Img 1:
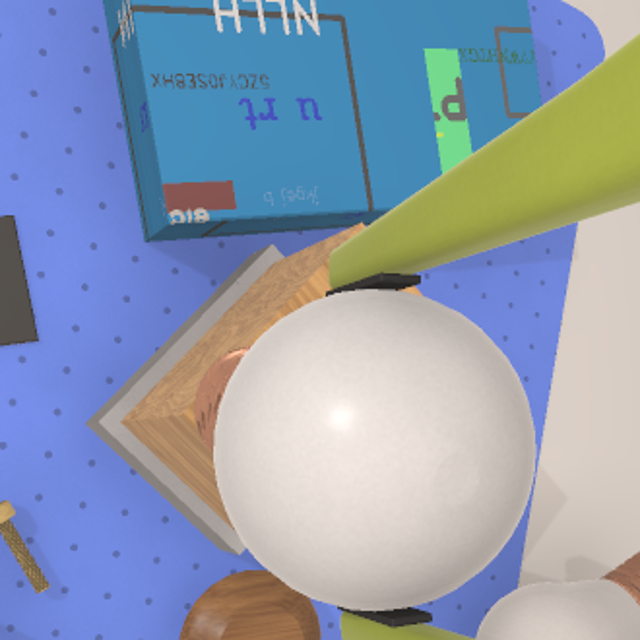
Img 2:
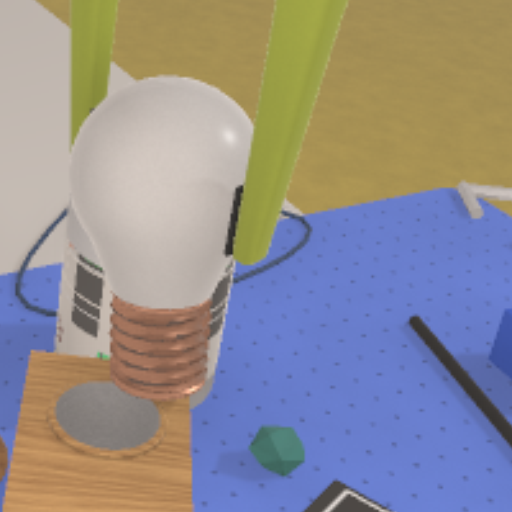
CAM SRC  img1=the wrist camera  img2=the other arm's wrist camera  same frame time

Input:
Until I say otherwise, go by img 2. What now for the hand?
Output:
Swing the gripped light bulb's back end 5 degrees right and 8 degrees to the near side, pivoting on its leading end. Move the gripped light bulb 11.3 mm left and 15.6 mm to the near side. Then push it straight in.
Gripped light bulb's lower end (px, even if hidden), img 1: (252, 407)
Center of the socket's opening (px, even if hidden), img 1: (332, 398)
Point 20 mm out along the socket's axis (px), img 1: (377, 393)
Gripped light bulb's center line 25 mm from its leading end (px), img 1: (298, 423)
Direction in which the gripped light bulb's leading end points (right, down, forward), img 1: [-0.44, -0.16, 0.89]
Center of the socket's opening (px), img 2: (107, 414)
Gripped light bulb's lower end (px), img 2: (157, 377)
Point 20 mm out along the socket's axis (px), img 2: (116, 349)
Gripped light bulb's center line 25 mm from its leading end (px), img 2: (161, 290)
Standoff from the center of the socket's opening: 2.0 mm
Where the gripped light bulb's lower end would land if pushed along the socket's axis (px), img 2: (156, 383)
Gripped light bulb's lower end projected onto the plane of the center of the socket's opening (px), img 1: (249, 407)
